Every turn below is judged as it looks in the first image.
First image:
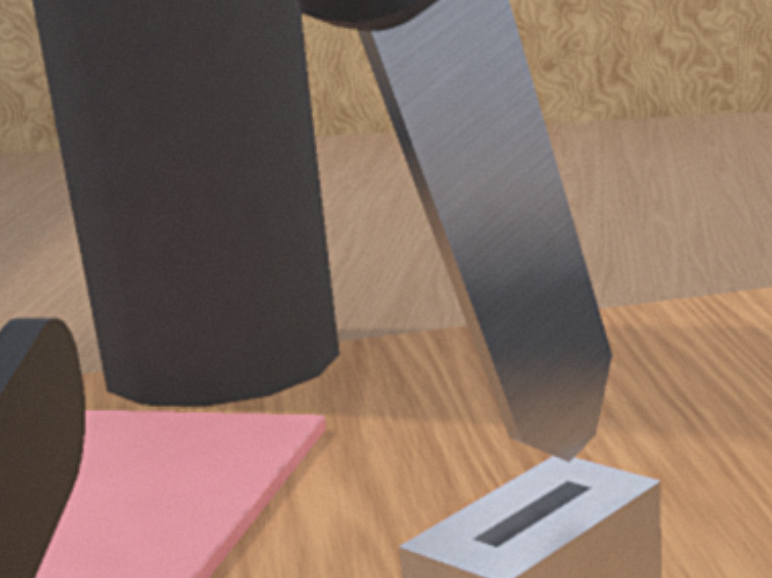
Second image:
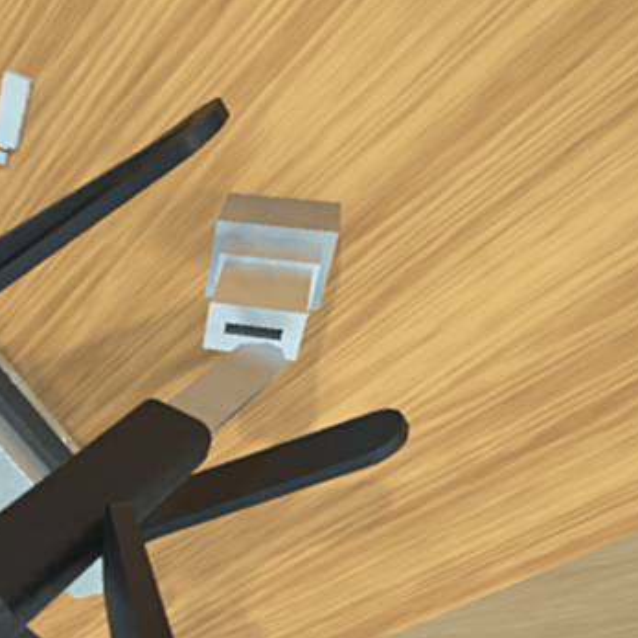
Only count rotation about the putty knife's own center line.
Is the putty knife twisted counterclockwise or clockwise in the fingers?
clockwise

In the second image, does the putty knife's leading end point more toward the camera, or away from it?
away
